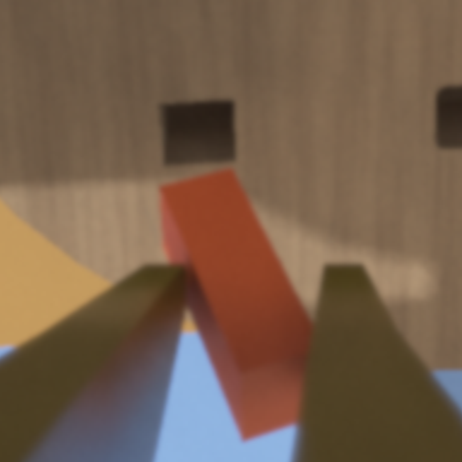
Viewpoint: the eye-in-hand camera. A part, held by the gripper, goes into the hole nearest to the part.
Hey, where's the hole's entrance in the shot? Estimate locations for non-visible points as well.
(198, 133)
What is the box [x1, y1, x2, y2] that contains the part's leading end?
[158, 167, 234, 247]
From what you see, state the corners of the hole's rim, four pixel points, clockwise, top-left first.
(159, 104), (233, 100), (236, 161), (162, 166)
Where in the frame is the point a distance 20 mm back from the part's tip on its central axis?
(266, 356)
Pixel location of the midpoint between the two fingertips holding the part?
(255, 285)
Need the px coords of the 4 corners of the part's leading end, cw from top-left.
(158, 185), (232, 167), (234, 228), (162, 247)
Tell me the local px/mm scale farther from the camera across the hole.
8.3
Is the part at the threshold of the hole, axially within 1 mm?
No
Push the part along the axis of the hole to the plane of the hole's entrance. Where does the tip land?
(198, 138)
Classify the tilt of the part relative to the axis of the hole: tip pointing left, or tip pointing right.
Left
